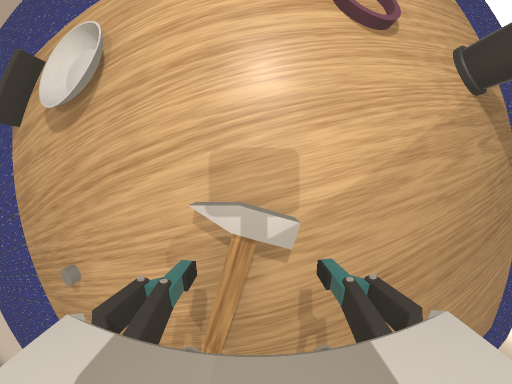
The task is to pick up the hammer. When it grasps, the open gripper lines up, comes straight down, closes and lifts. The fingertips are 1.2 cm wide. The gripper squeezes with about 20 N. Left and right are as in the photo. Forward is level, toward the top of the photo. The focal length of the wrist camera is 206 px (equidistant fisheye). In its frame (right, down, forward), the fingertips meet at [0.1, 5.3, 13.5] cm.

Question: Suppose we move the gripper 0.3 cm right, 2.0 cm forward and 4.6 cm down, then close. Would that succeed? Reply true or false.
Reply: true

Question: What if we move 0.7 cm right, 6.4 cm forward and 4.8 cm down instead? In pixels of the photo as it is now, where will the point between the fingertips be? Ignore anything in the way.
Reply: [264, 176]

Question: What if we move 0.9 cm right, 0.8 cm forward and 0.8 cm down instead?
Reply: [268, 254]

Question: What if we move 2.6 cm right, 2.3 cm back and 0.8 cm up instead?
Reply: [293, 301]

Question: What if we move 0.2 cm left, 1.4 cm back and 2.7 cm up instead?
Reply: [253, 308]

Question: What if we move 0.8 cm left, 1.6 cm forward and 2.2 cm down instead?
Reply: [246, 239]

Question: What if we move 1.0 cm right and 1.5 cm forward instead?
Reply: [272, 249]

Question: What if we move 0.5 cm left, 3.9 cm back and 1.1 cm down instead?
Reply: [250, 305]
